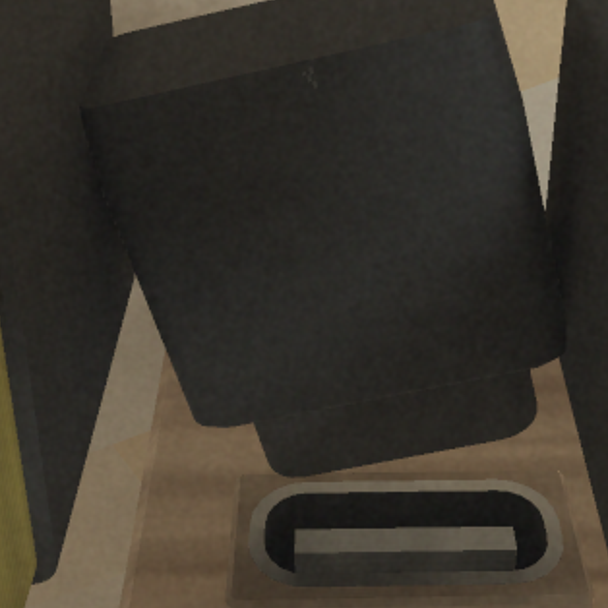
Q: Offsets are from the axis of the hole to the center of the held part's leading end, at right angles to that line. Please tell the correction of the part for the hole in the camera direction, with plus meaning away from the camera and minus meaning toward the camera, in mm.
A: -4 mm
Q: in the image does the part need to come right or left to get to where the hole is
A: right
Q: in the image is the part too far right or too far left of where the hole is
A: too far left
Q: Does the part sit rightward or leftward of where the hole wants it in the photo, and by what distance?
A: Leftward, 1 mm
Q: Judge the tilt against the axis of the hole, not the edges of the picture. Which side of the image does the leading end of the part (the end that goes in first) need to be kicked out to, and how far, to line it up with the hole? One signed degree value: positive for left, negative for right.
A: 14°
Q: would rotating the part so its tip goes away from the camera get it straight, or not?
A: no
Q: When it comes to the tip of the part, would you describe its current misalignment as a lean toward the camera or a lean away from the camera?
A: Away
